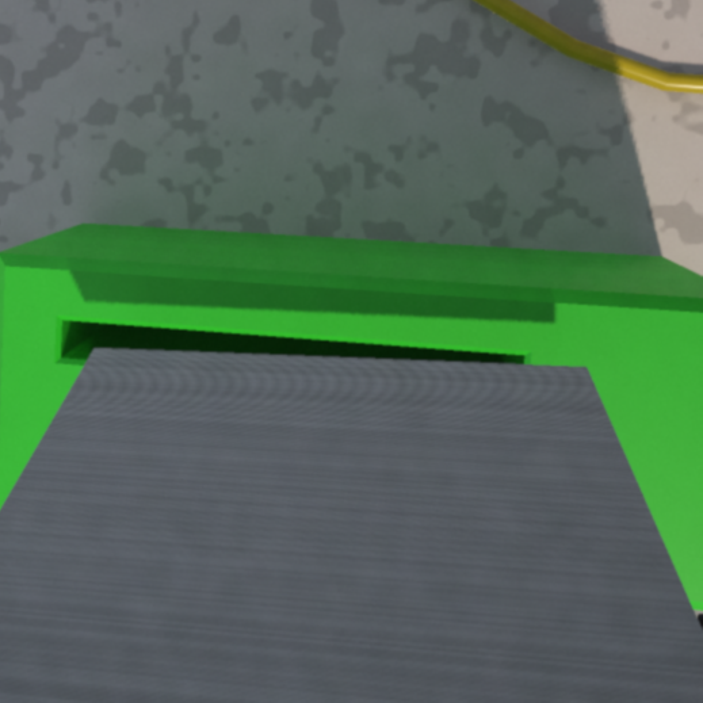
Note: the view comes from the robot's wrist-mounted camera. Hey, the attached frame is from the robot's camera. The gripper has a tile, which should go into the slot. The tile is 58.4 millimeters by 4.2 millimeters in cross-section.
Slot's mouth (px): [281, 357]
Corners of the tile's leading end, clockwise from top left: [94, 347], [586, 366], [583, 399], [95, 378]
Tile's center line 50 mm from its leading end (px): [313, 562]
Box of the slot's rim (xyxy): [59, 320, 525, 397]
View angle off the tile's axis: 20°
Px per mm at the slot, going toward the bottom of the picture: 7.5
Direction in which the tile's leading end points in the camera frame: [0.25, -0.30, 0.92]

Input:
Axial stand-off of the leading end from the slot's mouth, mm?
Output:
Can't tell exactly from nearly end-on: about 1 to 20 mm. A side view would help.
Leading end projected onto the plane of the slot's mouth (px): [332, 359]
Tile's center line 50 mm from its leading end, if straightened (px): [307, 473]

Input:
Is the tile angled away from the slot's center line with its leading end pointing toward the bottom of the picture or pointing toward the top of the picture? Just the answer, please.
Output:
Up

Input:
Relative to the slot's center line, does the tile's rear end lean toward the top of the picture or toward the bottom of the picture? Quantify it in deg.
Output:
Down, 9°

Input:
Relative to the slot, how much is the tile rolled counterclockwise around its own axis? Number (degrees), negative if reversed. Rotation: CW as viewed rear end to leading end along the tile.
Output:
+2
